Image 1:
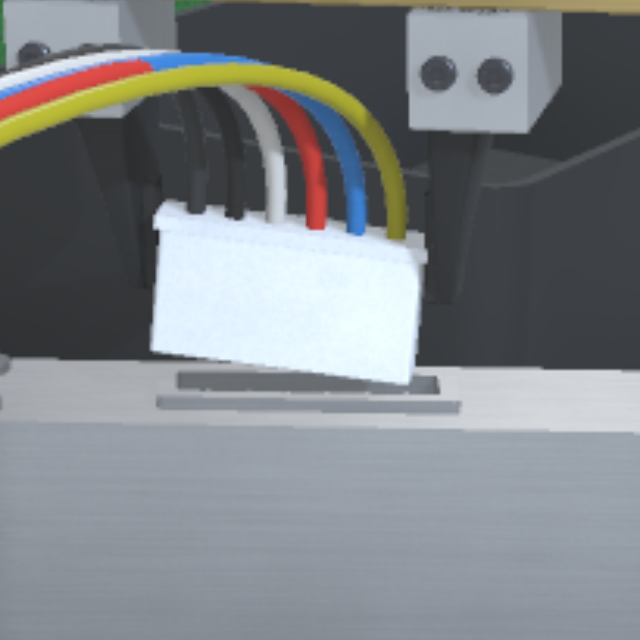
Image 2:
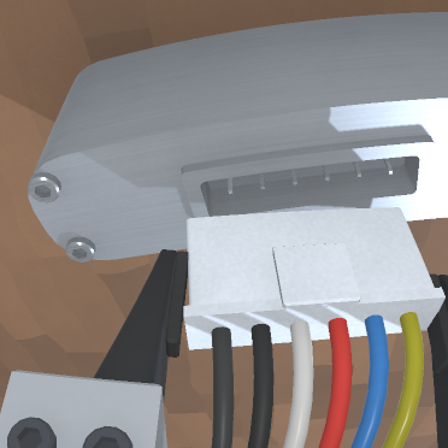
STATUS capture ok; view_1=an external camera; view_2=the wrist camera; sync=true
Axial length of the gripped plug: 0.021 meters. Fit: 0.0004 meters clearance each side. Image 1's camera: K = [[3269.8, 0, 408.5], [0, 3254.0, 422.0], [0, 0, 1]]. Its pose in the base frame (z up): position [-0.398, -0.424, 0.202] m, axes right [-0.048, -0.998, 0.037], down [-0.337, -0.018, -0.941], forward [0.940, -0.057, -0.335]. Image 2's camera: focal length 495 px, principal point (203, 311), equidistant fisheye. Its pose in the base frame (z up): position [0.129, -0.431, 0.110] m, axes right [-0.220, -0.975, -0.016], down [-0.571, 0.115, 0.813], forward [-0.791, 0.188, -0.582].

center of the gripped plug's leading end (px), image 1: (282, 360)
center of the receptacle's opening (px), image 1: (308, 382)
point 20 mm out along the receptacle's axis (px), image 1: (311, 256)
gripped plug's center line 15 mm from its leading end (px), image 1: (291, 265)
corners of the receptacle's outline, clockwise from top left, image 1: (177, 370), (437, 375), (440, 395), (176, 390)
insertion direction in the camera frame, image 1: [-0.04, 0.94, 0.34]
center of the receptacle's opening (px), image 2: (312, 186)
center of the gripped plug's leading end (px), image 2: (295, 227)
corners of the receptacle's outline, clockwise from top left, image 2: (199, 182), (420, 155), (416, 193), (210, 219)
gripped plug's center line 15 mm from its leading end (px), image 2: (311, 292)
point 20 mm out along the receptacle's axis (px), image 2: (329, 270)
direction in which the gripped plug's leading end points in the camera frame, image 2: [-0.05, -0.80, 0.59]
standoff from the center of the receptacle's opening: 0.005 m
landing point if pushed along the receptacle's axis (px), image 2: (292, 208)
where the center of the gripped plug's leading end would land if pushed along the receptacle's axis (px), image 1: (281, 392)
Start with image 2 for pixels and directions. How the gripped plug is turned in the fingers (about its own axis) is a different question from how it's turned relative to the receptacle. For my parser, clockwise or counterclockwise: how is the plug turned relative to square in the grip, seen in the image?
counterclockwise
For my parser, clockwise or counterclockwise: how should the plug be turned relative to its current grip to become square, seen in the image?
clockwise
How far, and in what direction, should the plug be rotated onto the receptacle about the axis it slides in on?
9 degrees counterclockwise
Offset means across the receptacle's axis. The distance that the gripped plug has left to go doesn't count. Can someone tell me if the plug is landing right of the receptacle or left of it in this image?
It's landing left of it.
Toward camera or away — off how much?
5 mm away from the camera.
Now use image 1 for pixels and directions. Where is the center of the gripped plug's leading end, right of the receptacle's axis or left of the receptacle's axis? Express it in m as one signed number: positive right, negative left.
-0.004
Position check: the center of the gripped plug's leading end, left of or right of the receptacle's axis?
left
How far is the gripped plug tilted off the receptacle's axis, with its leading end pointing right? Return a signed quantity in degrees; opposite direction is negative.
-4
